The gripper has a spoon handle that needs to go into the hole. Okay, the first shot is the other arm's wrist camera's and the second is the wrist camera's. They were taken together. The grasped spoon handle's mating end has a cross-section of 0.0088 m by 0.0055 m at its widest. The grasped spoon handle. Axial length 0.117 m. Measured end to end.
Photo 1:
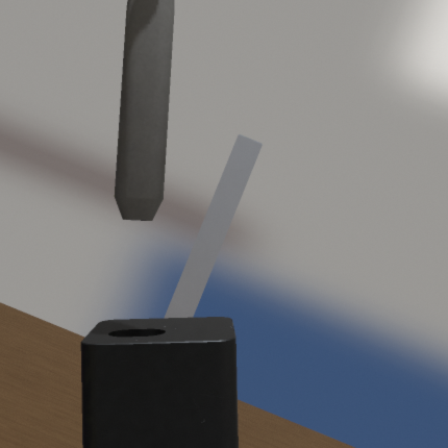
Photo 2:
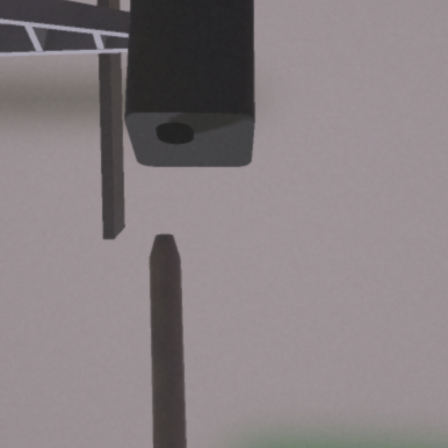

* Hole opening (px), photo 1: [137, 332]
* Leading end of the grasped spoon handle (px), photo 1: [137, 220]
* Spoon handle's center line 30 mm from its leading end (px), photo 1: [147, 55]
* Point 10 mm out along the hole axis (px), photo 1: [136, 277]
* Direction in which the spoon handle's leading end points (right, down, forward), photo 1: [-0.05, 1.00, -0.08]
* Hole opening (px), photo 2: [175, 133]
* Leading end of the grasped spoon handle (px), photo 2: [164, 236]
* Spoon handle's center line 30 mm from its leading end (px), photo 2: [169, 407]
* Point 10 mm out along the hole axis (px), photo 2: [173, 183]
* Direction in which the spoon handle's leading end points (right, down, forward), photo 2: [-0.05, -0.97, 0.25]
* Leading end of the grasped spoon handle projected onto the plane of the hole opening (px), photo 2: [167, 134]
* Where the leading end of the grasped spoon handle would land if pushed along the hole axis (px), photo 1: [139, 334]
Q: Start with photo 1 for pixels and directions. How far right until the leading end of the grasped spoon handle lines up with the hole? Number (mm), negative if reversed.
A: 0
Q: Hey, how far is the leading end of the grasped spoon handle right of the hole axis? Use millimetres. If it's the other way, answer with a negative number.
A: 0
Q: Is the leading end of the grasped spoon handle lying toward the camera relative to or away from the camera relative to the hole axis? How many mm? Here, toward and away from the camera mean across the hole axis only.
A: Toward, 1 mm
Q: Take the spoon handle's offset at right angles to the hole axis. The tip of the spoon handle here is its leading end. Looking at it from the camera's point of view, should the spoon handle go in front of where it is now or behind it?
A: behind
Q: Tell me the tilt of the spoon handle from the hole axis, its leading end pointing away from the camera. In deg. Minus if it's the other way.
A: -2
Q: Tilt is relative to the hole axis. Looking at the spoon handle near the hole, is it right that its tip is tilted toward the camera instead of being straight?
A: Yes
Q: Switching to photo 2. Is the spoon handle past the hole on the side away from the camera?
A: Yes
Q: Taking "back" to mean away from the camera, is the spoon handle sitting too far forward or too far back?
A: too far back
